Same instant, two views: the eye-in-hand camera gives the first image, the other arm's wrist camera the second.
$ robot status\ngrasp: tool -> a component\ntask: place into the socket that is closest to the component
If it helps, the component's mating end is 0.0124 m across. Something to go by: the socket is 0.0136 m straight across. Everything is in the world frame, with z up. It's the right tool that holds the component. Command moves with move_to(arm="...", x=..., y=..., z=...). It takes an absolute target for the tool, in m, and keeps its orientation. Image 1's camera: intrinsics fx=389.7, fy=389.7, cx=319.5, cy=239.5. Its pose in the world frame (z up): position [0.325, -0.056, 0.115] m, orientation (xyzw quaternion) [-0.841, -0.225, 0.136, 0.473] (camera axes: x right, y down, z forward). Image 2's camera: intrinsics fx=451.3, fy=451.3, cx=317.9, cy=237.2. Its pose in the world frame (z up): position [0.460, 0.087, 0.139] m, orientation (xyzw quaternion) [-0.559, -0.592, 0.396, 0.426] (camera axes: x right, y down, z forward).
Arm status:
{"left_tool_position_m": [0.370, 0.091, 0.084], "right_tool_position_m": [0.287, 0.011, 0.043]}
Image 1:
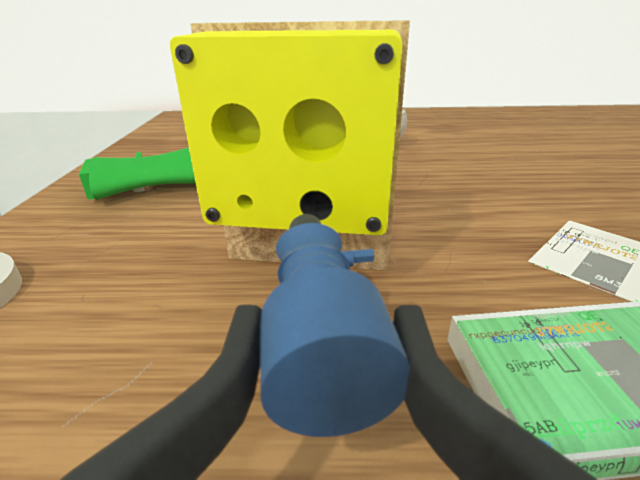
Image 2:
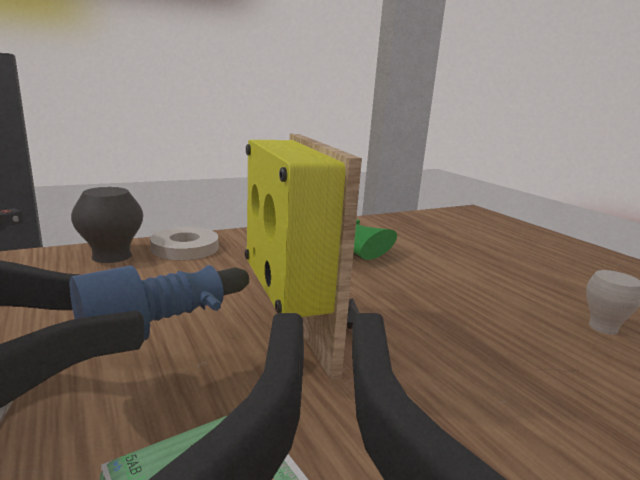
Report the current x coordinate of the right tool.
0.287 m

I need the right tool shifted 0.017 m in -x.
move_to(arm="right", x=0.270, y=0.011, z=0.043)
